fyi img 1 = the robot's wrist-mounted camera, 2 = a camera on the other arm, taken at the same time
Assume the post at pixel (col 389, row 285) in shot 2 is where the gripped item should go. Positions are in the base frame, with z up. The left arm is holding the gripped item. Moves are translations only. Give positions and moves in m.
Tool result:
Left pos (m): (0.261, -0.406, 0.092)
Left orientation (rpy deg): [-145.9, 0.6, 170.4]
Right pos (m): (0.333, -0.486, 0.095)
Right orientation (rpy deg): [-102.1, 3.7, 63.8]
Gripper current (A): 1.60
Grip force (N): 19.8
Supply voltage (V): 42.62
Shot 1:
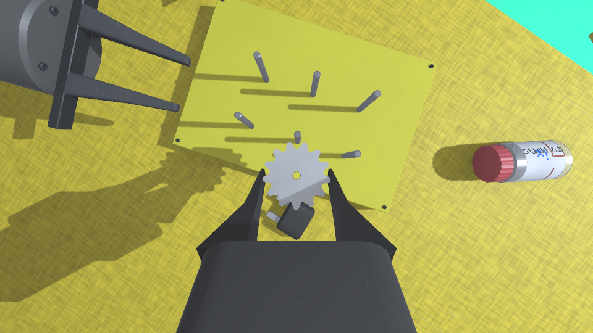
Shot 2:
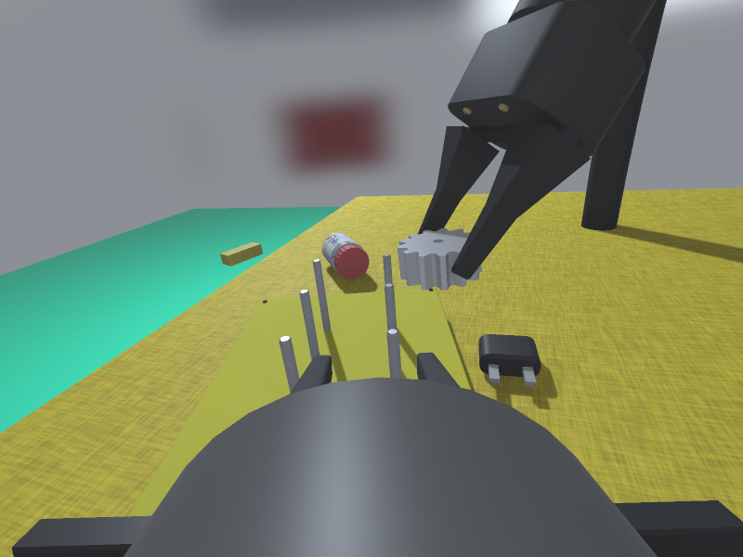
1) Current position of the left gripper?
(0.261, -0.406, 0.092)
